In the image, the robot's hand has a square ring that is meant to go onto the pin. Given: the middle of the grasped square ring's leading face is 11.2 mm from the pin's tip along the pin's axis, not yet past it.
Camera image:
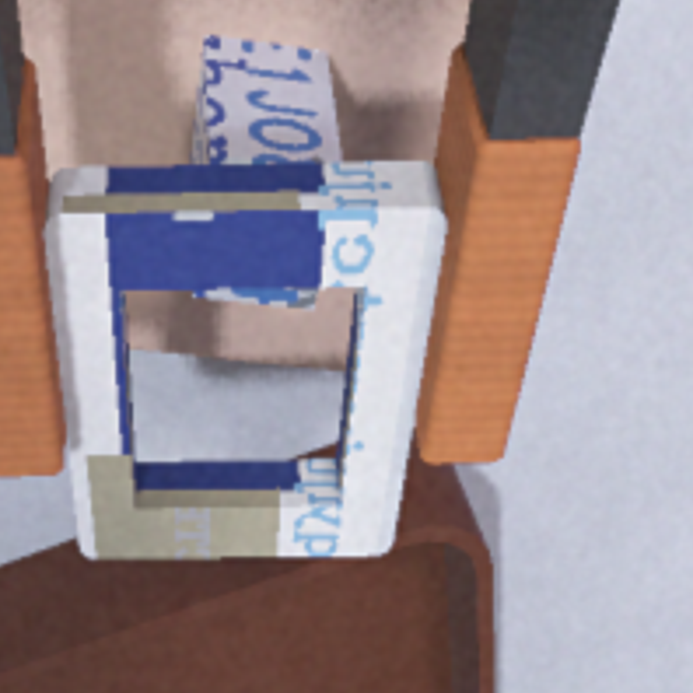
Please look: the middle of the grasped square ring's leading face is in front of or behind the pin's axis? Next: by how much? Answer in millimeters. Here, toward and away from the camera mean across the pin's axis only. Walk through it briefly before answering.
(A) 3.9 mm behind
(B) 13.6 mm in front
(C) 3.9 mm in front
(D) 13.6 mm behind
Leading end at [238, 359], pin at [264, 236]
Gap along the axis ≈ 11.2 mm
Pushed straight on, it lands at [233, 285]
Its miss has a component of 43.7 px away from the viewer
Scale that way ≈ 11.33 px/mm
Offset = 43.7 / 11.33 = 3.9 mm
Final answer: A
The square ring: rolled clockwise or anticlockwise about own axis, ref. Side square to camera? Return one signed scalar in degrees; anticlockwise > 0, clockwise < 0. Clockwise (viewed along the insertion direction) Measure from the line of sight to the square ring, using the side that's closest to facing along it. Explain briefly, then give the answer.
Across its leading end, its midline runs from [68, 362] to [409, 357]
Square to the camera, that would run from [69, 371] to [410, 348]
So it's rolled about 3° clockwise
Final answer: -3
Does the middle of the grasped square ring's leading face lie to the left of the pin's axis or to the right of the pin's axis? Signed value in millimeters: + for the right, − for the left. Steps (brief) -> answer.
Leading end at [238, 359], pin at [264, 236]
Gap along the axis ≈ 11.2 mm
Pushed straight on, it lands at [233, 285]
Its miss has a component of 34.6 px to the left
Scale that way ≈ 10.74 px/mm
Offset = 34.6 / 10.74 = 3.2 mm
Final answer: -3.2
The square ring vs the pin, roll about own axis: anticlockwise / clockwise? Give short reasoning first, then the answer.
Across its leading end, its midline runs from [68, 362] to [409, 357]
Matched to the pin, that would run from [67, 339] to [404, 379]
So it's rolled about 8° anticlockwise
Final answer: anticlockwise
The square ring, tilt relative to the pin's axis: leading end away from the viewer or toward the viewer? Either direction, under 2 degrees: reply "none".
none
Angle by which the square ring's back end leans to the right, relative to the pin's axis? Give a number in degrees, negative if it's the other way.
-1
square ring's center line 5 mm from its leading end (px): [239, 394]
